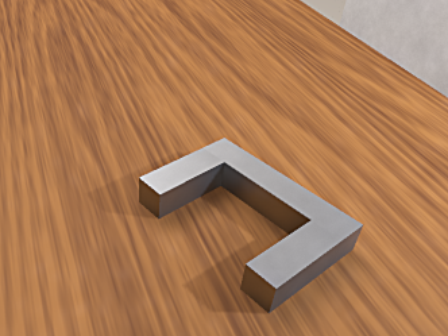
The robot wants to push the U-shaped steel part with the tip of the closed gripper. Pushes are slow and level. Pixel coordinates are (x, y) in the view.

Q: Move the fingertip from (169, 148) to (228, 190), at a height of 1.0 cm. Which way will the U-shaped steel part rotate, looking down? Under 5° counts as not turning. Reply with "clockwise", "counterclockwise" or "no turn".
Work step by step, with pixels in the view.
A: In the view, it goes mostly right.
The center of mass is at (253, 206).
The push's line passes through the center of mass.
Pushing right, through the center of mass, slides it with almost no turn.
Answer: no turn
